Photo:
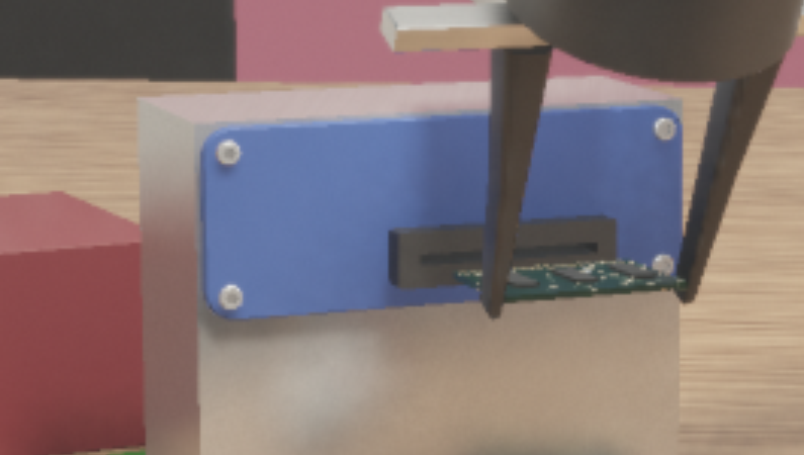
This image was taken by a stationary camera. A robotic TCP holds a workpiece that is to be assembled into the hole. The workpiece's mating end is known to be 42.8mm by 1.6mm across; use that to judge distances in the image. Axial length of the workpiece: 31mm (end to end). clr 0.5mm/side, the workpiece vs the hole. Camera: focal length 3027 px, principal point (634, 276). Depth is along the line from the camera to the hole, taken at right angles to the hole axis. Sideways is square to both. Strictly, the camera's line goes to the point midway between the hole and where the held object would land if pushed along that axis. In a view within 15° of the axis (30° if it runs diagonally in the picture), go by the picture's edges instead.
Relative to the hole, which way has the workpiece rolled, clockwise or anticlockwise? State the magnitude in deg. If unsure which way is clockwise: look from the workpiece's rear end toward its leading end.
0.0 degrees
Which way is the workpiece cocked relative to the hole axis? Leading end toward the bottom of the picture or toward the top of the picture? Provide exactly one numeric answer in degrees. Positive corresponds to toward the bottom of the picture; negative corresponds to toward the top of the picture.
0.5
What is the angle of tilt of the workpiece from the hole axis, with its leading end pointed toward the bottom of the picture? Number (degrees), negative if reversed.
0.5
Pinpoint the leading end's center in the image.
(541, 268)
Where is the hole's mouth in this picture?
(510, 253)
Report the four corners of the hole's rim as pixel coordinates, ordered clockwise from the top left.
(420, 254), (597, 242), (597, 253), (420, 266)
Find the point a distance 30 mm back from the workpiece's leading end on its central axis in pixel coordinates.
(595, 291)
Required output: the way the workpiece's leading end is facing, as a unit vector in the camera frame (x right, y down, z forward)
[-0.41, -0.16, 0.90]
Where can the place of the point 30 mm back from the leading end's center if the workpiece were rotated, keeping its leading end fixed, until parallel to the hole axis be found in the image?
(594, 292)
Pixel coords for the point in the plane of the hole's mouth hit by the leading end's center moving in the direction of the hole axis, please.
(509, 254)
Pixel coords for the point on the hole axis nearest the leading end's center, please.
(541, 268)
